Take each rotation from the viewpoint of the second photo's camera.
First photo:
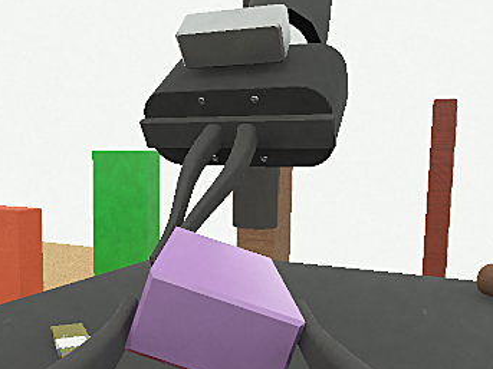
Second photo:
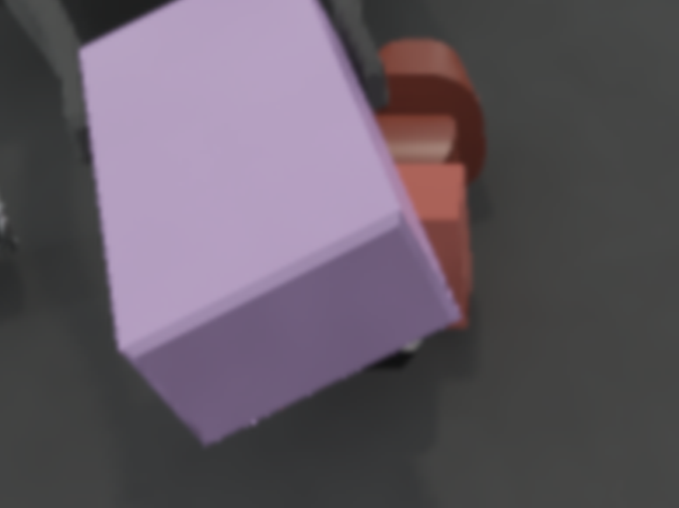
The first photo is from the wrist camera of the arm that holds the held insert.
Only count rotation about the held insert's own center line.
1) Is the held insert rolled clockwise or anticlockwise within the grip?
Anticlockwise
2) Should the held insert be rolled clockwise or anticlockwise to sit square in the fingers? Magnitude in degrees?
Clockwise, 17.9°
